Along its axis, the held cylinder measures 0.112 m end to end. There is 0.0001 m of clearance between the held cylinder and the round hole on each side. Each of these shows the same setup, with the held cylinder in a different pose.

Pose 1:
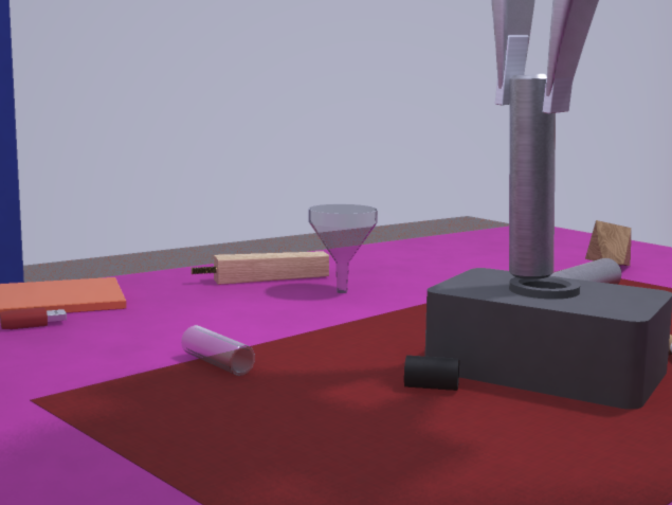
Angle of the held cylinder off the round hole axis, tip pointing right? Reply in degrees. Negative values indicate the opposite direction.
2
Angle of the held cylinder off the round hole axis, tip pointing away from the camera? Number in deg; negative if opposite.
1
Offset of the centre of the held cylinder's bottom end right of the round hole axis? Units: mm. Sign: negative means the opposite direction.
-7.7
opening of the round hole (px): (544, 282)

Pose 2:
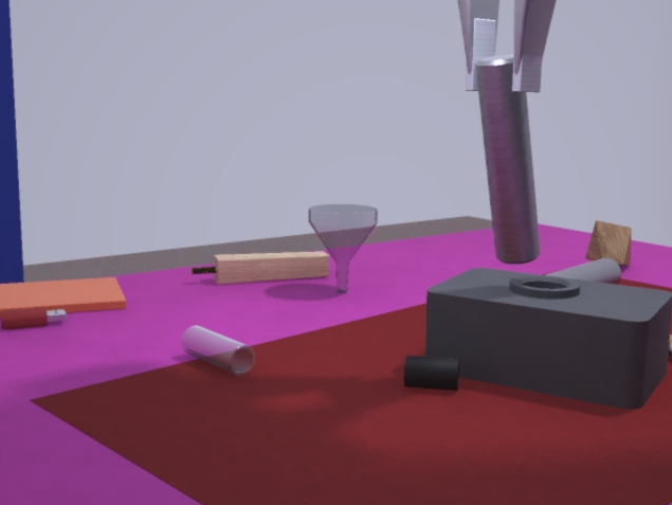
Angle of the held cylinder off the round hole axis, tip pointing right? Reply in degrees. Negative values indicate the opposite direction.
8
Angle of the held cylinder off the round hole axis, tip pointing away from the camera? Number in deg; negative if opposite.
9
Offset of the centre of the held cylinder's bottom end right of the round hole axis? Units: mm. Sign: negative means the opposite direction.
-15.4
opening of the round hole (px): (544, 282)

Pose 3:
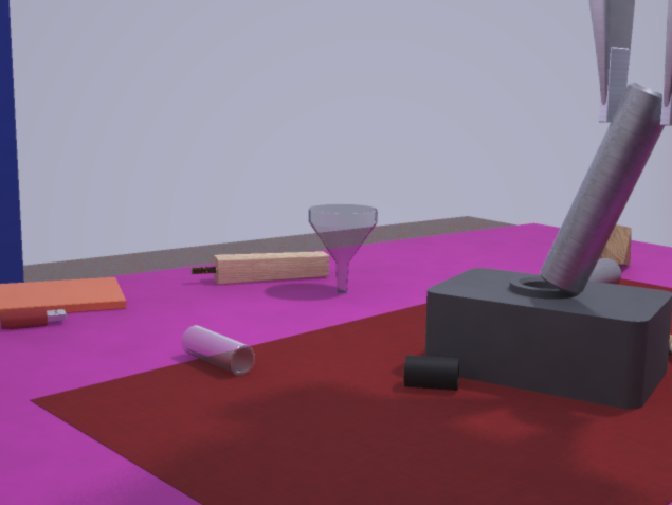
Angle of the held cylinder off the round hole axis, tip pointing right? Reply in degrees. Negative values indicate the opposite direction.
-21
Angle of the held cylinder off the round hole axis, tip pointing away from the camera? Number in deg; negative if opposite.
4
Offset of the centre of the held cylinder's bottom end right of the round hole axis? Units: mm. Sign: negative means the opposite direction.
8.1
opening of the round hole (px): (544, 282)

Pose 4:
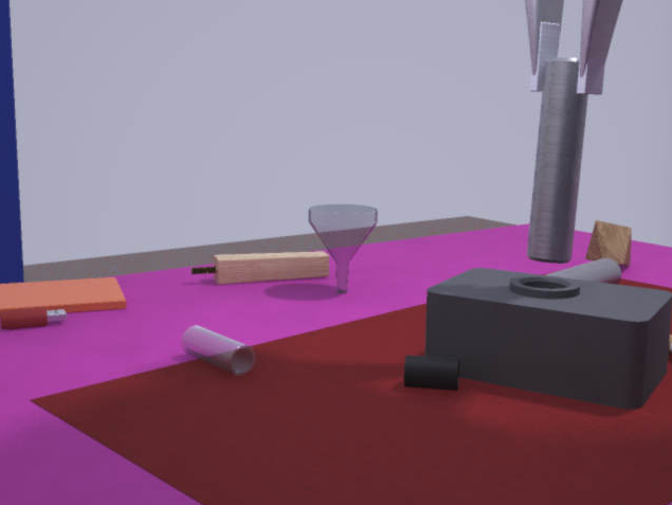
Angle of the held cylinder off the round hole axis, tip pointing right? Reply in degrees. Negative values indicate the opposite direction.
-2
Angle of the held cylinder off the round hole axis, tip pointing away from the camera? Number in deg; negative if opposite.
-4
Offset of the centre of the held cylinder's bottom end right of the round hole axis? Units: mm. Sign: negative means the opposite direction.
1.5
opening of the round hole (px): (544, 282)

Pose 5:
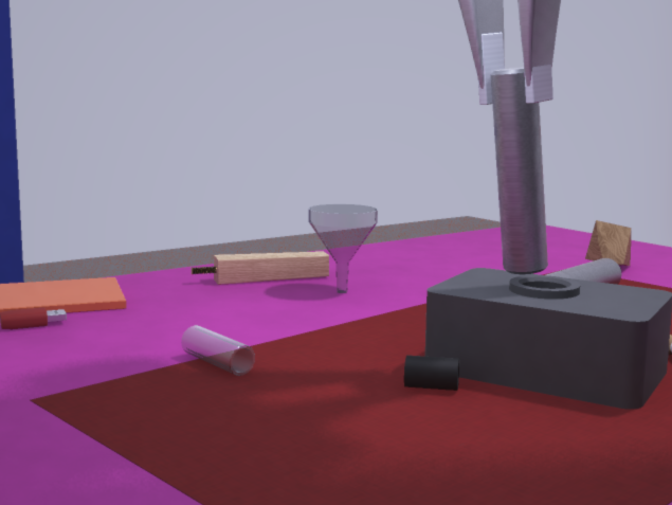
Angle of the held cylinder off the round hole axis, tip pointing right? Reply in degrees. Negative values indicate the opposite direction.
6
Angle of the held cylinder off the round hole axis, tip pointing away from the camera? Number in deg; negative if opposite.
3
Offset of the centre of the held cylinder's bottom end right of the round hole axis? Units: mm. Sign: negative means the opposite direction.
-10.9
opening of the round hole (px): (544, 282)

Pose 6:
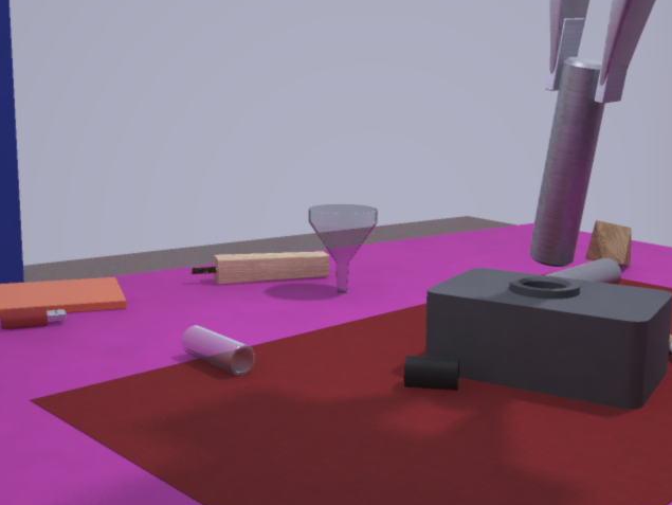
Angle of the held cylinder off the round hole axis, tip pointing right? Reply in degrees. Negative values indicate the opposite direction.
-7
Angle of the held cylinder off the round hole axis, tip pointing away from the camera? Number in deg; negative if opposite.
9
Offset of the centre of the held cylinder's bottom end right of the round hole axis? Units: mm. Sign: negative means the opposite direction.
2.4
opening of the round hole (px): (544, 282)

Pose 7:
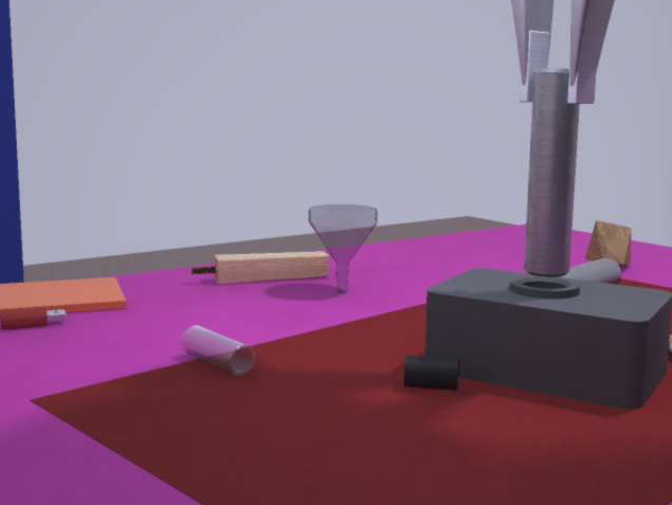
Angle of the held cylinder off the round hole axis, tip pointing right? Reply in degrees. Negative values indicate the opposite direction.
0
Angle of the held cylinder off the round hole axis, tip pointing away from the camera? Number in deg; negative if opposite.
0
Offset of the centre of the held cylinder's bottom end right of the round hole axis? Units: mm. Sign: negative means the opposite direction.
0.6
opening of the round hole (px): (544, 282)

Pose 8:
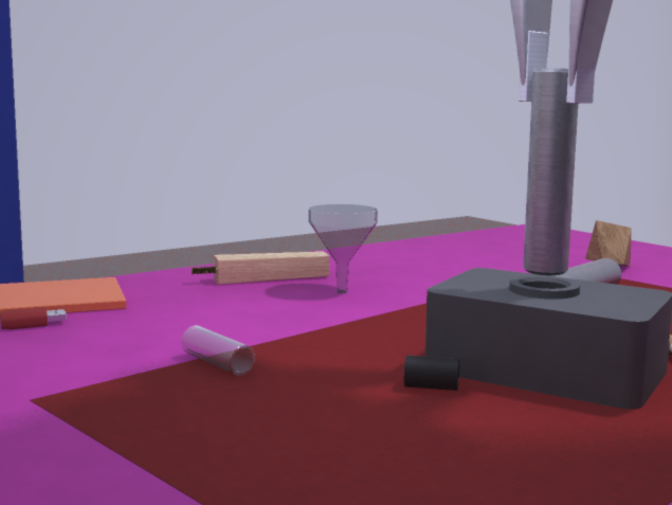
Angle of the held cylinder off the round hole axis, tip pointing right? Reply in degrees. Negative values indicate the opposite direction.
0
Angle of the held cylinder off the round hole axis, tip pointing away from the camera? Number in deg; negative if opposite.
0
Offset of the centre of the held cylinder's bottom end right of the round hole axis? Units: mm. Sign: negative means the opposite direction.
0.0
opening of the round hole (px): (544, 282)
